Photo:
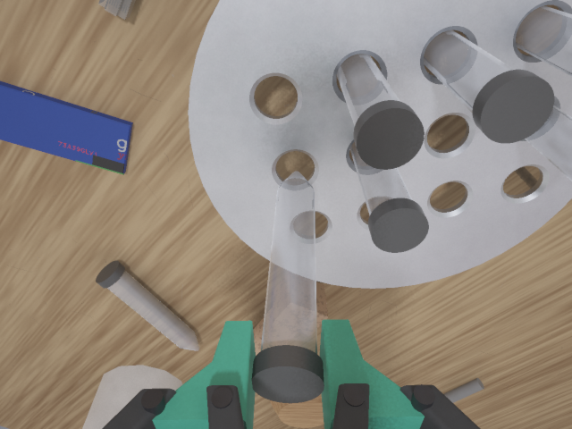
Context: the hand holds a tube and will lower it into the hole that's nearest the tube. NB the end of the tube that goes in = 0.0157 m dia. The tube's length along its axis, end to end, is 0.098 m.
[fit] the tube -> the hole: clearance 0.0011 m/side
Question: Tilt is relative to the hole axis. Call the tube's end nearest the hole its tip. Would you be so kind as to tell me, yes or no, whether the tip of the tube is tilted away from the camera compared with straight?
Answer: No

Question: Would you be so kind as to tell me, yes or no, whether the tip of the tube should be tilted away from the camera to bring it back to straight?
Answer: Yes

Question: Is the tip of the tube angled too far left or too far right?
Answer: Too far right
